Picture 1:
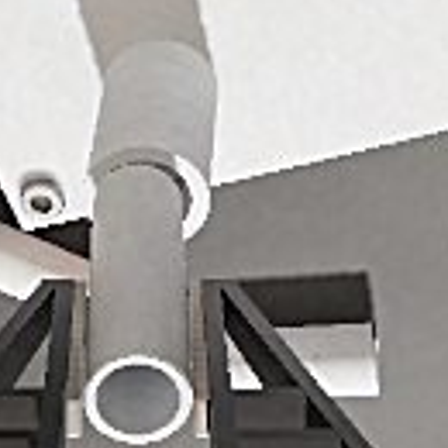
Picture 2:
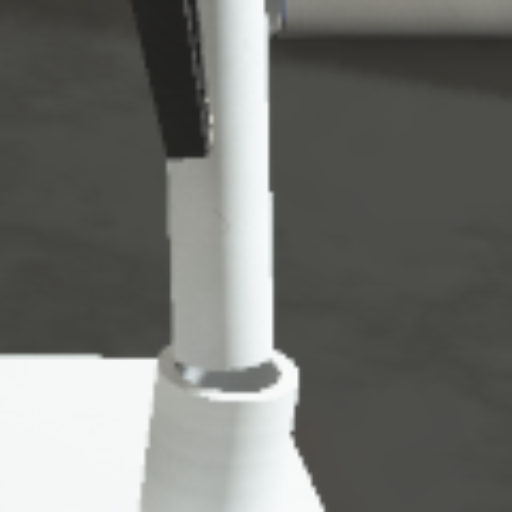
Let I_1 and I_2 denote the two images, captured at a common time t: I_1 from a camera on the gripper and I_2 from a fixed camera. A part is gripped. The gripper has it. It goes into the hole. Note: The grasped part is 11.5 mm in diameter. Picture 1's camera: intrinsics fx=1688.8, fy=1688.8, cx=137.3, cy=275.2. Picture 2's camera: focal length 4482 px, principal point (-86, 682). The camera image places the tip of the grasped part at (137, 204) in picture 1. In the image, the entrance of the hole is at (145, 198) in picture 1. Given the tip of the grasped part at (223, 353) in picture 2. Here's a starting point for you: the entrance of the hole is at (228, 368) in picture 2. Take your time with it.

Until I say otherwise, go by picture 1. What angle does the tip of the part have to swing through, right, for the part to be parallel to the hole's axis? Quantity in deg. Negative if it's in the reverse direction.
4

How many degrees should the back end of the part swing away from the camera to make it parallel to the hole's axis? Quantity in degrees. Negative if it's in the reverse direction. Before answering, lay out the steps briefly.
If it were straight, the part would be seen about 37° from end-on
It's seen about 27° from end-on
Its back end leans 37 - 27 = 10° towards the camera, so its tip points away from the camera
Answer: 10
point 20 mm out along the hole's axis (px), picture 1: (132, 296)
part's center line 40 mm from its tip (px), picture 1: (137, 373)
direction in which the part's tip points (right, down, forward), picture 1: [0.00, -0.50, 0.87]
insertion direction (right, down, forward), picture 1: [0.09, -0.63, 0.77]
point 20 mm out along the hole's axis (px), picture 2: (249, 211)
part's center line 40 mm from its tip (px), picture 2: (213, 15)
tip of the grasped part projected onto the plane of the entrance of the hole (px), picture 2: (221, 371)
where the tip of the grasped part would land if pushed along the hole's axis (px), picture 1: (139, 194)

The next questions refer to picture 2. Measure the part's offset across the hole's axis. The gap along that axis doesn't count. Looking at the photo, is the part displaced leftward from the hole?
Yes

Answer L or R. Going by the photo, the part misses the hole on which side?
L
